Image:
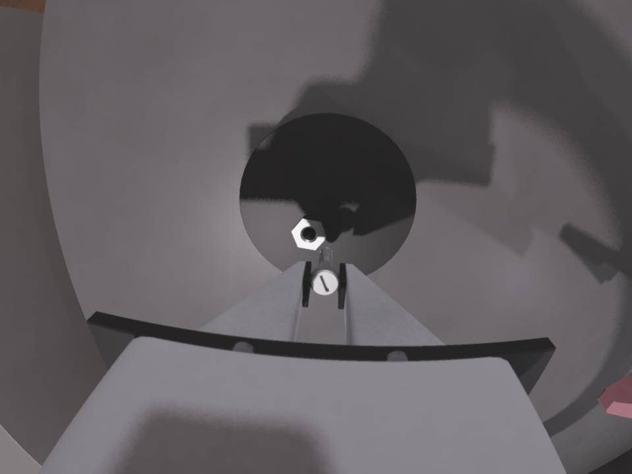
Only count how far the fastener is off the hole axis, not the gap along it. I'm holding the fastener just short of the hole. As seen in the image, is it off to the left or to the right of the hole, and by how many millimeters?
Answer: To the right, 9.1 mm
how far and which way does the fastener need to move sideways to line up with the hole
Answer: 9.1 mm left
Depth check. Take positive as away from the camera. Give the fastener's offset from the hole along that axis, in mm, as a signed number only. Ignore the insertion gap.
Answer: +4.9
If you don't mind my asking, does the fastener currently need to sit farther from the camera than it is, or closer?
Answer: closer
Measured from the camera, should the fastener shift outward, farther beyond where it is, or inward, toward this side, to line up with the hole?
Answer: Inward
